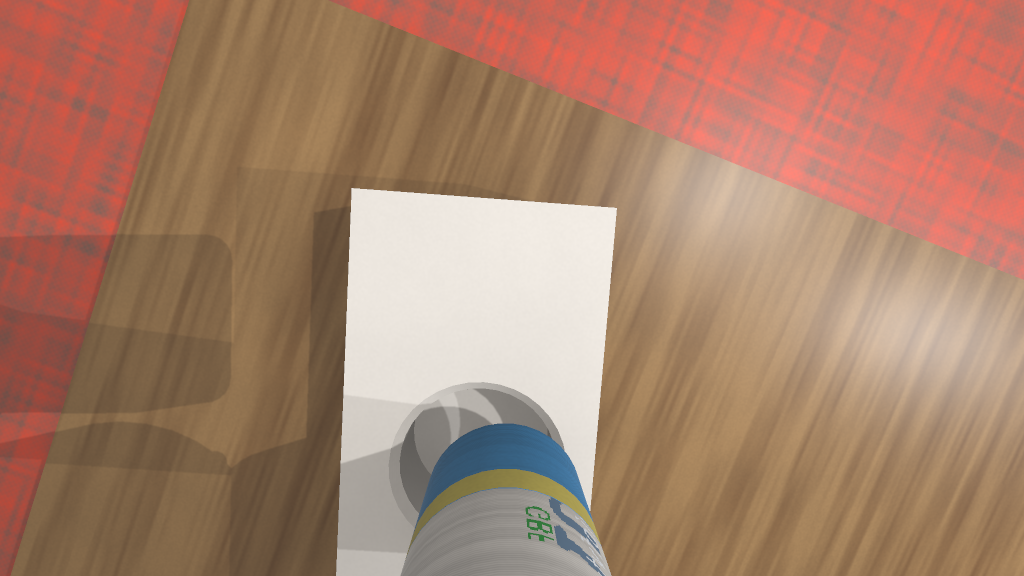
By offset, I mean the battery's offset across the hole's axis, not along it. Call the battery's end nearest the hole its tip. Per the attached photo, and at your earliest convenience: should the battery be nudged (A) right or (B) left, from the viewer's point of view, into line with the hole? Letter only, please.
B
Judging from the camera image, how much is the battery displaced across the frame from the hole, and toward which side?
5.9 mm toward the right
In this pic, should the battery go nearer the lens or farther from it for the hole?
Nearer
